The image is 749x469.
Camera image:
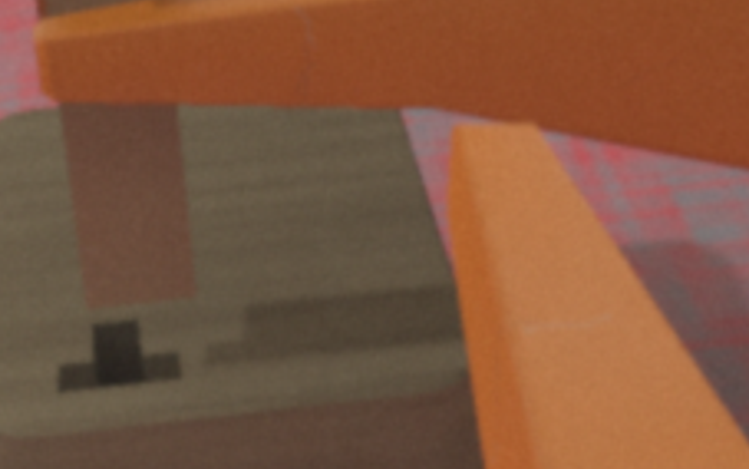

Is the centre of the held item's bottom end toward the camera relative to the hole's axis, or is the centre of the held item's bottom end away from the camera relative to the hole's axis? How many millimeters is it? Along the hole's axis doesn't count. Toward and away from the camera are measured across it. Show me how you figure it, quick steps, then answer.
Leading end at (138,271), hole at (117,353)
Gap along the axis ≈ 8.3 mm
Pushed straight in, it lands at (147,344)
Its miss has a component of 4.8 px away from the camera
Scale that way ≈ 5.4 px/mm
Offset = 4.8 / 5.4 = 0.9 mm
Answer: 0.9 mm away

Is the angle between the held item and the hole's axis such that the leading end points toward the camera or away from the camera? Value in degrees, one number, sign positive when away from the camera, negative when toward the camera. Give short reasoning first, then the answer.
If it were straight, the held item would be seen about 60° from end-on
It's seen about 54° from end-on
Its top leans 60 - 54 = 6° toward the camera, so its leading end points away from the camera
Answer: 6

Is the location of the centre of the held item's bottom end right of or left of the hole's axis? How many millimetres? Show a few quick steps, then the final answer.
Leading end at (138,271), hole at (117,353)
Gap along the axis ≈ 8.3 mm
Pushed straight in, it lands at (147,344)
Its miss has a component of 30.7 px right
Scale that way ≈ 10.23 px/mm
Offset = 30.7 / 10.23 = 3.0 mm
Answer: 3.0 mm right

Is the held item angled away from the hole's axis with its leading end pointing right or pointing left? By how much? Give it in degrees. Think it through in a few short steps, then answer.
Leading end at (138,271)
10 mm back along its center line: (128,185)
If it were straight, that would be at (127,179)
The difference has a component of 0.1 px right
At about 10.62 px/mm, that's 0.1 / 10.62 = 0.0 mm
Its top leans asin(0.0 / 10) = 0° that way
Answer: 0°
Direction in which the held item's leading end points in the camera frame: [0.09, 0.83, 0.56]
